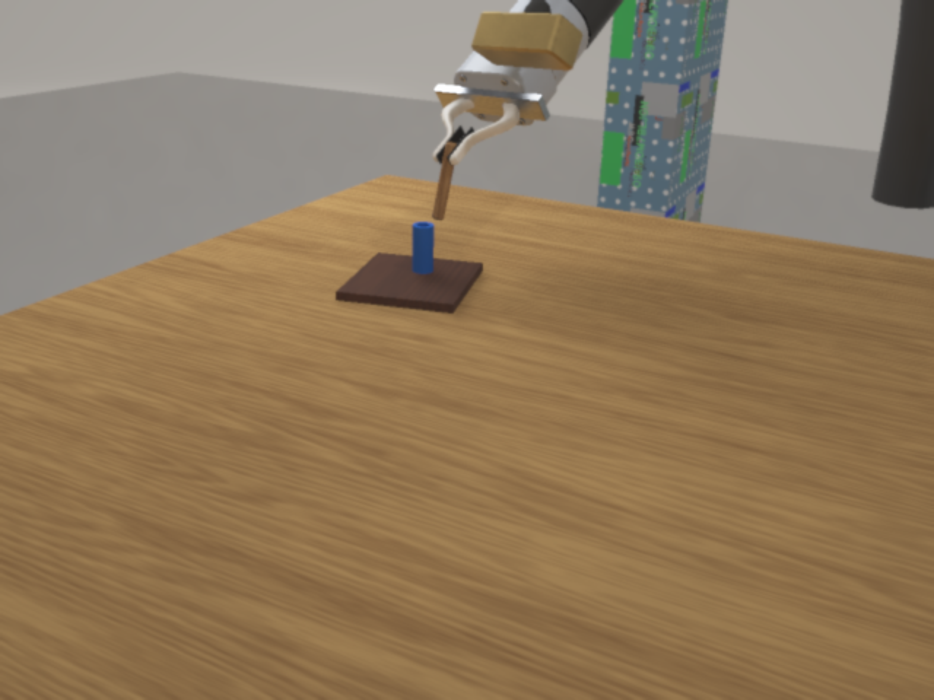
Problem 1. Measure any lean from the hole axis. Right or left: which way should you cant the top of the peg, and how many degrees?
Left, 10.2 degrees

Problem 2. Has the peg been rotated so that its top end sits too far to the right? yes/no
yes

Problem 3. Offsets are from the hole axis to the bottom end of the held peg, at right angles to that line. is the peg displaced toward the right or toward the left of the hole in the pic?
toward the right

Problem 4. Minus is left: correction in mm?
-8.9 mm

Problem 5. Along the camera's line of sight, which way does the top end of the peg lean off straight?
Away from the camera
